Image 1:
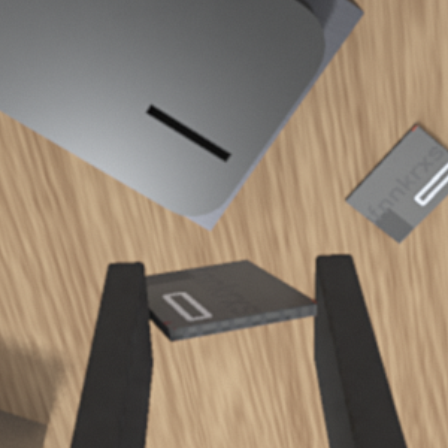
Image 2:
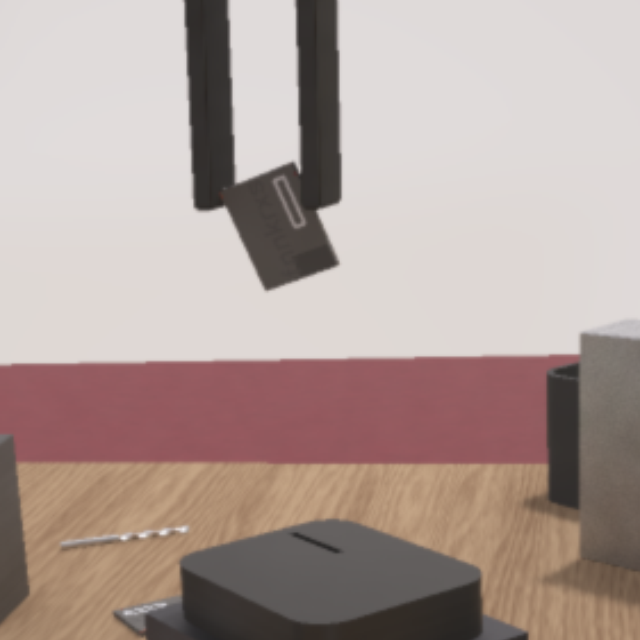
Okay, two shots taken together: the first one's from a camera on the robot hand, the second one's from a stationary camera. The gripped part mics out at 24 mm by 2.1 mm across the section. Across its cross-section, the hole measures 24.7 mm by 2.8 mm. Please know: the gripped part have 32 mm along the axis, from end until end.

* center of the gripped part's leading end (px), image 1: [185, 274]
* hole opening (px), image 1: [189, 133]
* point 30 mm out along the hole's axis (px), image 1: [188, 175]
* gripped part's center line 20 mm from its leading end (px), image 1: [221, 302]
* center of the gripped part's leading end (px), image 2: [302, 278]
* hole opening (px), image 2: [315, 542]
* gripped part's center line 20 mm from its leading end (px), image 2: [273, 215]
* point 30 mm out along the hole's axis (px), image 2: [310, 446]
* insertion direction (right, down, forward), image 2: [0.07, 0.96, 0.26]
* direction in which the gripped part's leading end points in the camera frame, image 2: [0.43, 0.85, 0.31]
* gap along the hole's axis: 79.7 mm
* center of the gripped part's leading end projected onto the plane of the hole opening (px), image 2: [315, 542]
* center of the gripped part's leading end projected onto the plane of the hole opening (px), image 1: [188, 133]

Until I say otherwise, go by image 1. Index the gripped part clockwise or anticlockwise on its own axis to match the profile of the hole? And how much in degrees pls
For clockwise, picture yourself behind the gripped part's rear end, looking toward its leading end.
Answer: 35 degrees clockwise

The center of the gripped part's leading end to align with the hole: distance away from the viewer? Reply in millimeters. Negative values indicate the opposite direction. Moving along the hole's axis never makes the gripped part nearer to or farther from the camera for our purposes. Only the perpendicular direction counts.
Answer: 0.0

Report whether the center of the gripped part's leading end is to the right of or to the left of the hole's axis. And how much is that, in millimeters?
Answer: 0.1 mm left

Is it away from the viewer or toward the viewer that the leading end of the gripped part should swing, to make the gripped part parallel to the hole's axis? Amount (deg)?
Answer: 14 degrees toward

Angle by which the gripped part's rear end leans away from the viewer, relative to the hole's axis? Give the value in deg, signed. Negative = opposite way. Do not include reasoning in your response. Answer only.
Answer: -14

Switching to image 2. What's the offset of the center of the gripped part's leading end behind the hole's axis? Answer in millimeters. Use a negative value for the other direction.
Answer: -0.1
